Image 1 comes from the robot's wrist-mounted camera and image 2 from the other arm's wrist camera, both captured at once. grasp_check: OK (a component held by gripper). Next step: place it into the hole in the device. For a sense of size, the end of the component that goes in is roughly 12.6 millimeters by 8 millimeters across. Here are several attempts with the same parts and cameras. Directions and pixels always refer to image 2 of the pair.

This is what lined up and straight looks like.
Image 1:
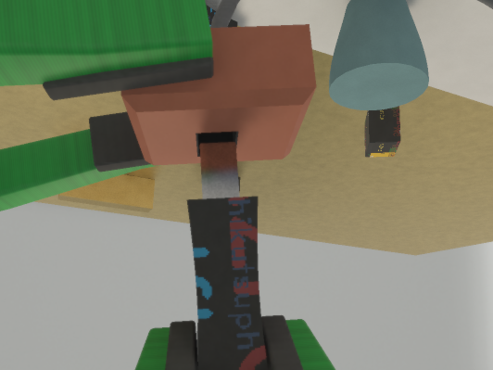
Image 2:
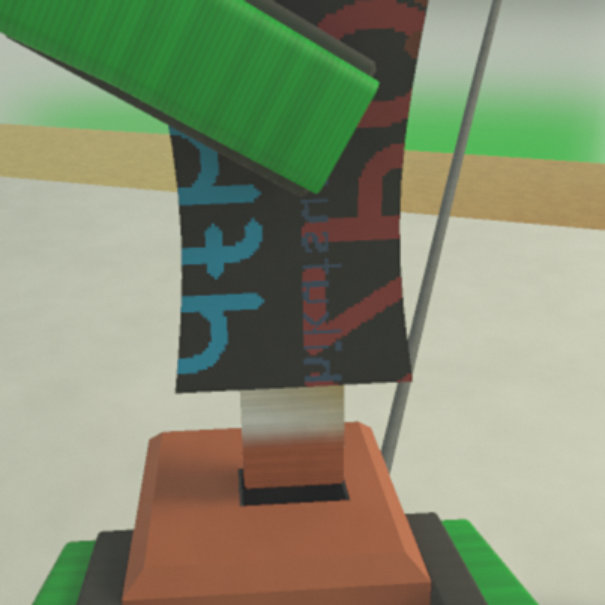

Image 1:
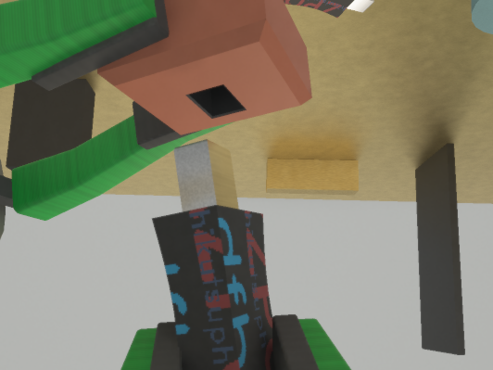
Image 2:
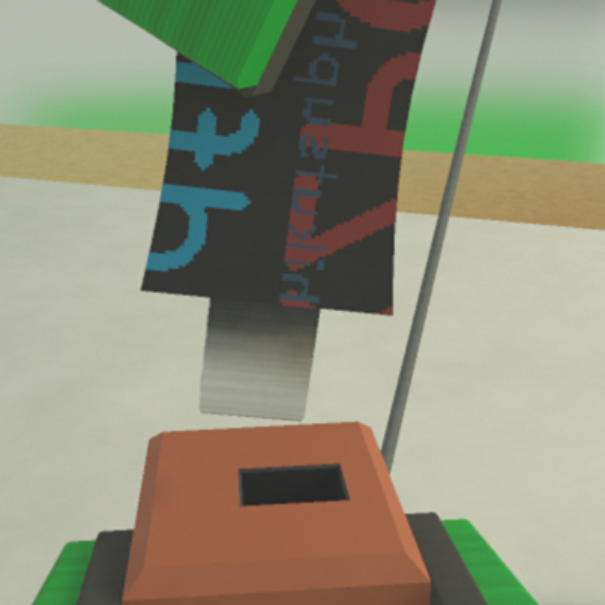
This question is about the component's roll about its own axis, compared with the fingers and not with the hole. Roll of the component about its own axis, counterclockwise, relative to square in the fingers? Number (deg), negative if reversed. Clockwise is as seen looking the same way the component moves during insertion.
25
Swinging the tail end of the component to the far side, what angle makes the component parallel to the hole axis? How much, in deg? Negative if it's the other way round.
-2
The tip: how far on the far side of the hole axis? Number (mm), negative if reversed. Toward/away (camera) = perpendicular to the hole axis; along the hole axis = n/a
-2.2
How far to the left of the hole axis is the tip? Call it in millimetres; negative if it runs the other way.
5.0
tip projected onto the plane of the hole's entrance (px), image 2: [253, 494]

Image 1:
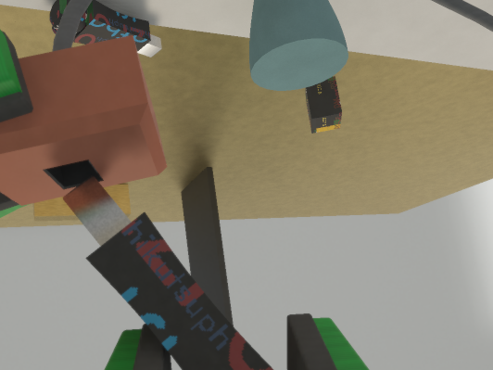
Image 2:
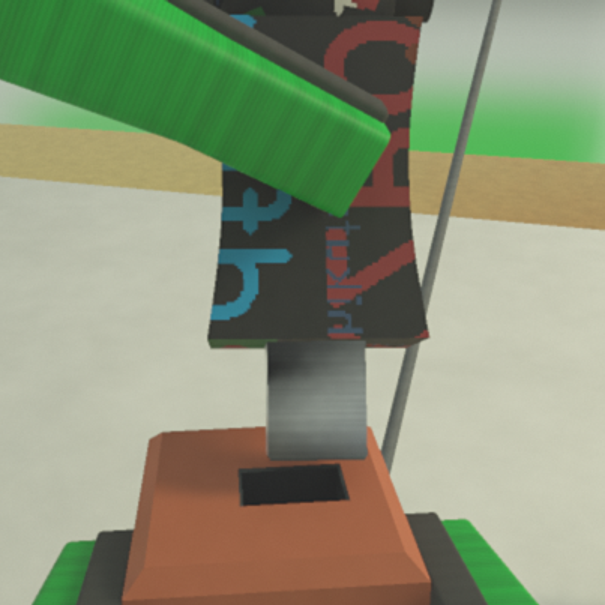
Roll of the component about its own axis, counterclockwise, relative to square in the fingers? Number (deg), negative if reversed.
-1
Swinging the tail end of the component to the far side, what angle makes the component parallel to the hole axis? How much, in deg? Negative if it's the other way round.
-27
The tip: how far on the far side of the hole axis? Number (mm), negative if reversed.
0.8
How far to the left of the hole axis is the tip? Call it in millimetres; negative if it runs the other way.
-3.1
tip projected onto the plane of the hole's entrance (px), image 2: [315, 480]
